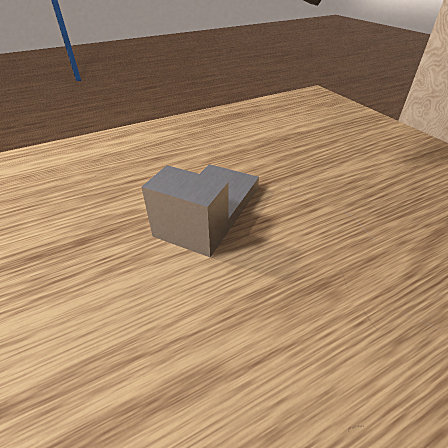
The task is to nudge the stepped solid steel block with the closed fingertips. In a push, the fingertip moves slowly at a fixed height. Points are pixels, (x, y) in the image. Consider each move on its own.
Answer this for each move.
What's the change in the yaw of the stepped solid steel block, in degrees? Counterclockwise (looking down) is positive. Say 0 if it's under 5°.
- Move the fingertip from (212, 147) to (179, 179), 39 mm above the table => 14
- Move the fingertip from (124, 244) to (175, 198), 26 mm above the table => -19
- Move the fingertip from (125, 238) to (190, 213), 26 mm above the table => 17
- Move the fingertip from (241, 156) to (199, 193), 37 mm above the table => -19
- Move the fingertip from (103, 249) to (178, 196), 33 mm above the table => 0
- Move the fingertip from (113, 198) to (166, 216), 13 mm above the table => 32
